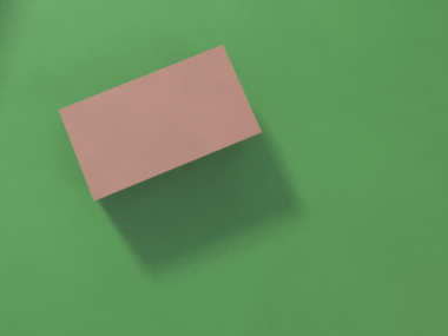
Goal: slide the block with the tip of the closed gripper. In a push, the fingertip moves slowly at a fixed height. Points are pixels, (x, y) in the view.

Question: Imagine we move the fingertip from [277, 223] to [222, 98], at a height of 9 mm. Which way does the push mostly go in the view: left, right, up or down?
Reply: up

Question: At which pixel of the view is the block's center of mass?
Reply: [156, 123]

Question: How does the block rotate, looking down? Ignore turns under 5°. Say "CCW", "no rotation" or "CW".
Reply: CCW
